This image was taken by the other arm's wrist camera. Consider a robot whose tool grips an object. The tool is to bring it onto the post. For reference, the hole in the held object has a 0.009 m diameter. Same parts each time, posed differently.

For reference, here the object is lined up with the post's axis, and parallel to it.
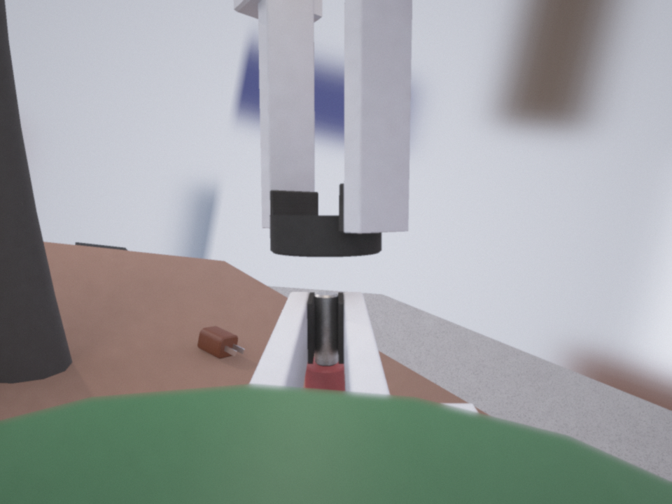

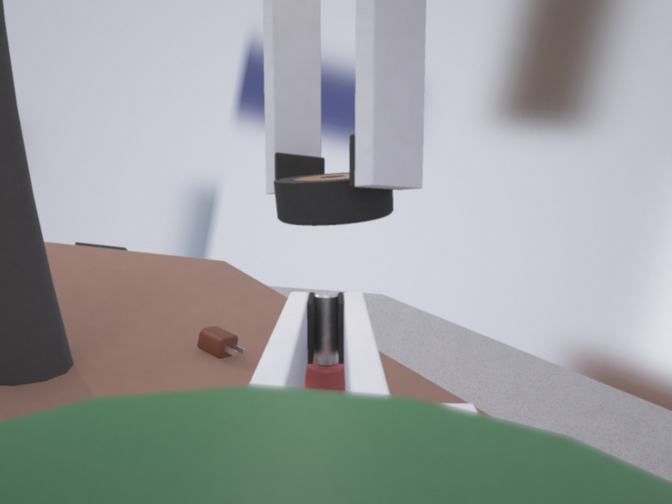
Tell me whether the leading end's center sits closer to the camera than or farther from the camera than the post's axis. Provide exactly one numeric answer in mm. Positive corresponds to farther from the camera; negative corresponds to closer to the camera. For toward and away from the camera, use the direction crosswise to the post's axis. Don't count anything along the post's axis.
-5
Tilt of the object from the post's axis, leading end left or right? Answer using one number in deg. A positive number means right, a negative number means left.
4
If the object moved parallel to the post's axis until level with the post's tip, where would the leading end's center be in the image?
[335, 295]
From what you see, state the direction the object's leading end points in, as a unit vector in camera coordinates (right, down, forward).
[0.07, 0.97, 0.25]

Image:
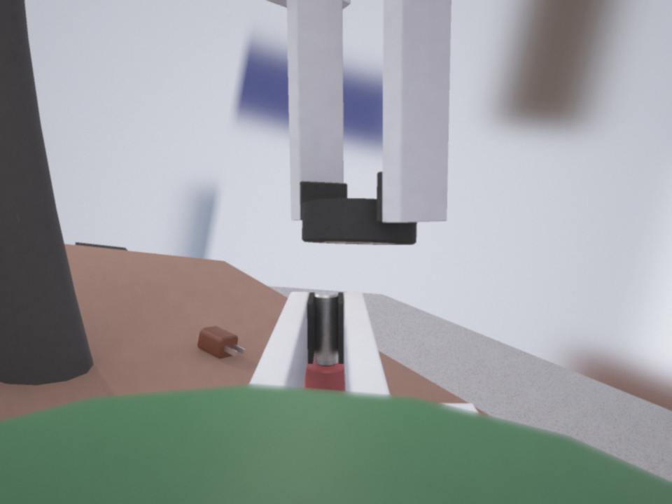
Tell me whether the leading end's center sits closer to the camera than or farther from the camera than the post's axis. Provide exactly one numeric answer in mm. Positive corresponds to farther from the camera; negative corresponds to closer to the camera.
-4
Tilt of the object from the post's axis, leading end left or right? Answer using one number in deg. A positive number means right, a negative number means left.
-1
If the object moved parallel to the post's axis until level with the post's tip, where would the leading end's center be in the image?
[358, 295]
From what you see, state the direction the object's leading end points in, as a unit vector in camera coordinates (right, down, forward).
[-0.03, 1.00, 0.00]

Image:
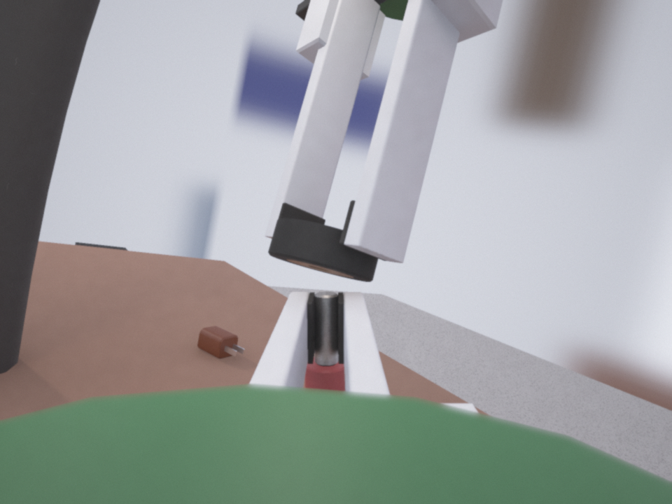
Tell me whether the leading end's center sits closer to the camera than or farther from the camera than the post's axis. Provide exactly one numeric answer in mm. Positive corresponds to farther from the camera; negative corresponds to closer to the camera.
3
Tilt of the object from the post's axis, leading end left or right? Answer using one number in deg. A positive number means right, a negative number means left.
-15
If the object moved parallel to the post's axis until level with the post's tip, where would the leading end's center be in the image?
[320, 291]
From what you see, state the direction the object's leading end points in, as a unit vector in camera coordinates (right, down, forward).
[-0.26, 0.96, -0.11]

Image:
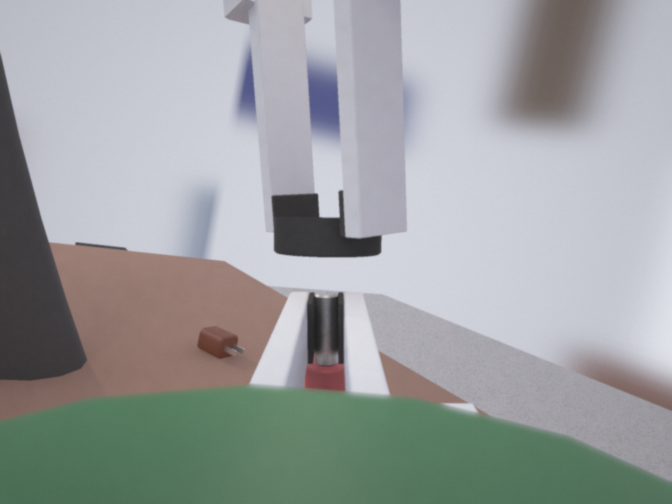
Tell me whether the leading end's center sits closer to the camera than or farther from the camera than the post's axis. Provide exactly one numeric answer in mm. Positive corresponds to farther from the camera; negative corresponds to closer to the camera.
5
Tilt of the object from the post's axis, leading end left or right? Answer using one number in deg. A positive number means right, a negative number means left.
-1
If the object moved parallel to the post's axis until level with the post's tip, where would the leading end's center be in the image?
[327, 290]
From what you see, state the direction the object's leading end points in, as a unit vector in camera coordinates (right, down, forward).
[-0.02, 1.00, 0.08]

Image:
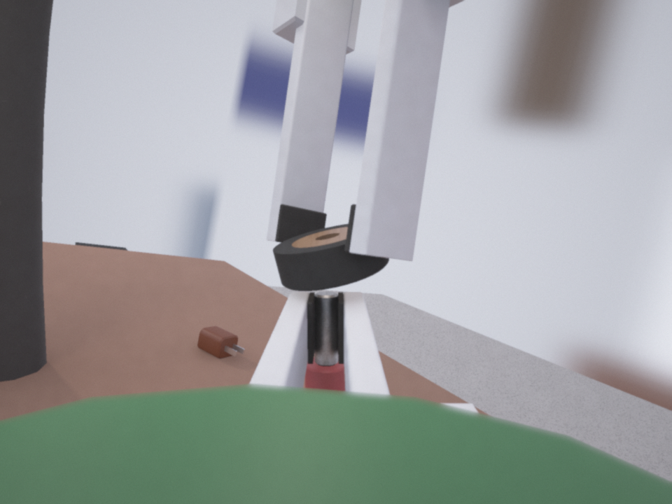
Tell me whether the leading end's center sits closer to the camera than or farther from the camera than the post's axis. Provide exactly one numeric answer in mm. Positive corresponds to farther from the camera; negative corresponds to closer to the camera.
0
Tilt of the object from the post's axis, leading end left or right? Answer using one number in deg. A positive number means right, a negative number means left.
13
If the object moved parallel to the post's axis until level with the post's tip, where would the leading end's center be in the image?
[335, 293]
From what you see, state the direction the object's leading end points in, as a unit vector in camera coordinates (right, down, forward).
[0.22, 0.95, 0.22]

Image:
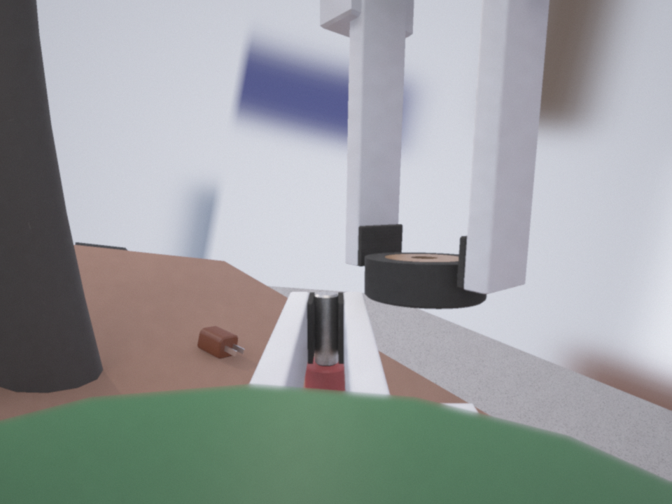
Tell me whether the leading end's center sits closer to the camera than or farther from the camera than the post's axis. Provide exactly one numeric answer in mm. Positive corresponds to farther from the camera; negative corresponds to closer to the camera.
-7
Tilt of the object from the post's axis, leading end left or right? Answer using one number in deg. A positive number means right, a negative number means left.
0
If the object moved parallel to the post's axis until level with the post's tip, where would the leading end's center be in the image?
[423, 299]
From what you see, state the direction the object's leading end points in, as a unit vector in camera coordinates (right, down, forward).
[0.00, 1.00, 0.09]

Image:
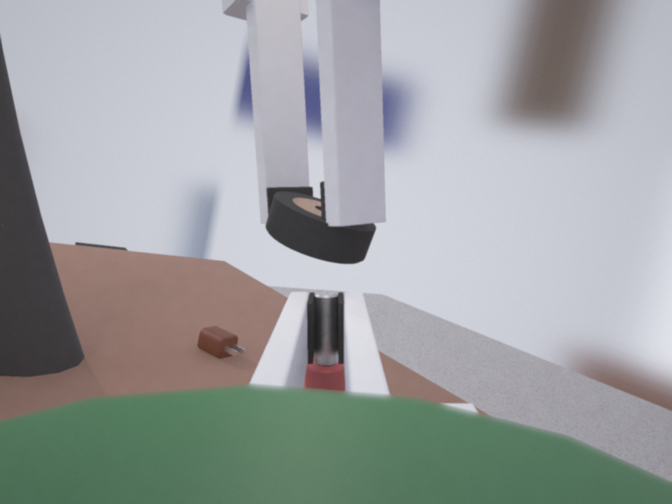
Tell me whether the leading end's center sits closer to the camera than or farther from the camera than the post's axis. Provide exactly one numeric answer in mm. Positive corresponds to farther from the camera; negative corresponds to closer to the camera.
9
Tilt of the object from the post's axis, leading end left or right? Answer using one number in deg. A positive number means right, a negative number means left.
-18
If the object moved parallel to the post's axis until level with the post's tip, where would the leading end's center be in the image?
[315, 288]
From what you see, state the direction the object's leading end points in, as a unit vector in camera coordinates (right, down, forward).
[-0.32, 0.90, 0.29]
